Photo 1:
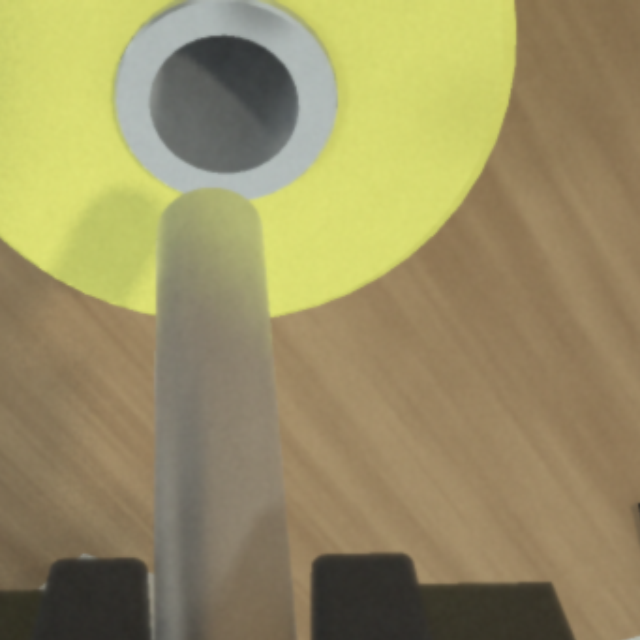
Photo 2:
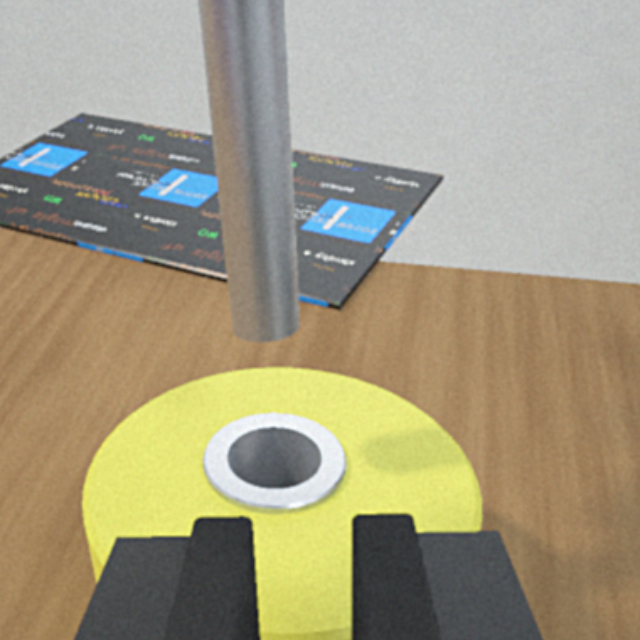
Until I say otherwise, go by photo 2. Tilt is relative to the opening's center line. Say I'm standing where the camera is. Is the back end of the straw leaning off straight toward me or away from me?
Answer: Away

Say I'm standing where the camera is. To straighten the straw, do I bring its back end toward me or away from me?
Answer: Toward

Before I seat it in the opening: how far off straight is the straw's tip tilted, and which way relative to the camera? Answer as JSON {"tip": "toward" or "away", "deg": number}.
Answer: {"tip": "toward", "deg": 6.5}

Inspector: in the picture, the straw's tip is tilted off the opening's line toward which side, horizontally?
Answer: Right

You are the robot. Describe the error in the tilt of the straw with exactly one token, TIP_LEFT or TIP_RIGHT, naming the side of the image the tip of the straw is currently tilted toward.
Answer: TIP_RIGHT

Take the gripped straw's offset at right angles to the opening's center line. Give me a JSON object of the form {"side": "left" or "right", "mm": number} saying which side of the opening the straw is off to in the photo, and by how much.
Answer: {"side": "left", "mm": 2}
